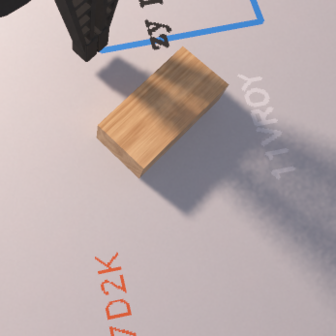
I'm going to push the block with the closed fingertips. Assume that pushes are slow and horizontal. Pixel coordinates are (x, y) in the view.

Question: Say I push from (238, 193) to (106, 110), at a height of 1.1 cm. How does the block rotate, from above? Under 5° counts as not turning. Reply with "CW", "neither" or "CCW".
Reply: CW
